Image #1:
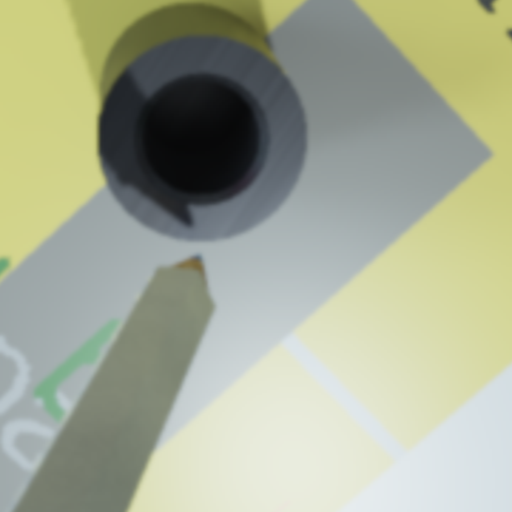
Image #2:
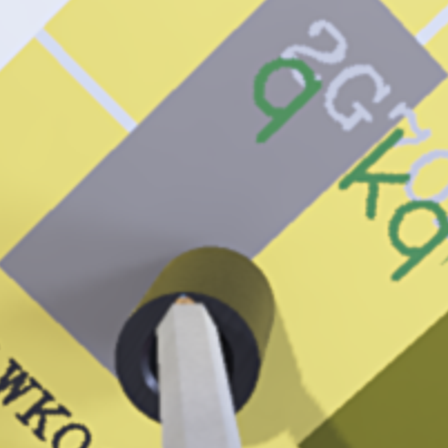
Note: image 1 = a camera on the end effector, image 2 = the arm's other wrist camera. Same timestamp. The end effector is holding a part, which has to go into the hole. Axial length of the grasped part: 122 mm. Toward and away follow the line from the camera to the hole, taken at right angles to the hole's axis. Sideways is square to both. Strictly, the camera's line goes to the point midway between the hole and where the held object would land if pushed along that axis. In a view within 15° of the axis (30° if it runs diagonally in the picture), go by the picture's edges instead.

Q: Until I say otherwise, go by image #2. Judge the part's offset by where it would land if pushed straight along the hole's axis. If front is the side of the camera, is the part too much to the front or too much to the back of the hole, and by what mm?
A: Too much to the front, 13.5 mm.

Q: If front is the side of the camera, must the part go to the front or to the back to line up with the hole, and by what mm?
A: To the back, 13.5 mm.

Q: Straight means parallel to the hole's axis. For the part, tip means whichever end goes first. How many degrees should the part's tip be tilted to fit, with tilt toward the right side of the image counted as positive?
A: 10°

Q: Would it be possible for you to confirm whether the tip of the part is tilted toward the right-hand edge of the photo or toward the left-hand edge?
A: It is tilted toward the left-hand edge.

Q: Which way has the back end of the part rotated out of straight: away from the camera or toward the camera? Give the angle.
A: Toward the camera, 5°

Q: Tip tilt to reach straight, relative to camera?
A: 5° toward the camera.
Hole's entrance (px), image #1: (201, 140)
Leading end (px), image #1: (198, 257)
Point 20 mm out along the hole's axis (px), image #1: (210, 173)
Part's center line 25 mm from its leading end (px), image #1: (168, 315)
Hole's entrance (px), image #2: (187, 362)
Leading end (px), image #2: (183, 297)
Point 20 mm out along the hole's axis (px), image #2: (170, 399)
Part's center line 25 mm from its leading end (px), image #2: (188, 338)
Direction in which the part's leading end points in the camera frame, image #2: [-0.19, -0.21, 0.96]
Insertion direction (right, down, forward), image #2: [0.00, -0.21, 0.98]
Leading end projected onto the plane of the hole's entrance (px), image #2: (187, 289)
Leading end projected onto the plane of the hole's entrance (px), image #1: (196, 245)

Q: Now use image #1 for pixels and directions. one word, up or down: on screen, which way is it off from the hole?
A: down

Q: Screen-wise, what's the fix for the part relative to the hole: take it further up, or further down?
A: Take it further up on the screen.

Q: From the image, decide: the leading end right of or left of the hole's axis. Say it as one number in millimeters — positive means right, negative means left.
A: -0.6
